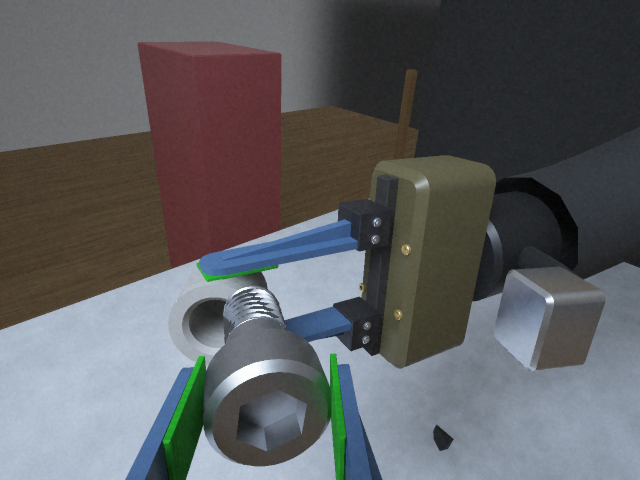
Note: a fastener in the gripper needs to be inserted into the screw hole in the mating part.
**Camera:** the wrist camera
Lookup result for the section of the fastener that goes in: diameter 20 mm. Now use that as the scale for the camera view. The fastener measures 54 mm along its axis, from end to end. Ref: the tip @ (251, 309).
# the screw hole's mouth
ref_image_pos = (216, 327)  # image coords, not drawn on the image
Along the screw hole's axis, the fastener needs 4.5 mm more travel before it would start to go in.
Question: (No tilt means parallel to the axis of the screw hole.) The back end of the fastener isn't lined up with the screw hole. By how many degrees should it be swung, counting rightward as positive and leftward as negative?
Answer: -10°
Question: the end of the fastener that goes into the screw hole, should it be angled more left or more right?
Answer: right
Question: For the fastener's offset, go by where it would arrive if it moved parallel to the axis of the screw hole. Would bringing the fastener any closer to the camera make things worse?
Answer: Yes
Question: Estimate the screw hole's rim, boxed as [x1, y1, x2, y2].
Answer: [187, 302, 244, 351]
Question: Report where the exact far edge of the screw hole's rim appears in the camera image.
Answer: (209, 350)
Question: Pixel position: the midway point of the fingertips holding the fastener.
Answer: (268, 379)
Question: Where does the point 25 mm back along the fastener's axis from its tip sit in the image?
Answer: (258, 349)
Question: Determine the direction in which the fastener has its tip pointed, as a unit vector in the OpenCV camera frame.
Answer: [-0.24, -0.32, 0.91]
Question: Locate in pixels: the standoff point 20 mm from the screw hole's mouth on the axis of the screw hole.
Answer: (204, 359)
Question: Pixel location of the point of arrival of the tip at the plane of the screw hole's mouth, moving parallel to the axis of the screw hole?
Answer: (252, 303)
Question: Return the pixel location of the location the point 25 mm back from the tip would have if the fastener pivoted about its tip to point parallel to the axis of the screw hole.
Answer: (243, 350)
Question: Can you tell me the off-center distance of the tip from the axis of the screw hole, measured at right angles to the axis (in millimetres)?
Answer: 17
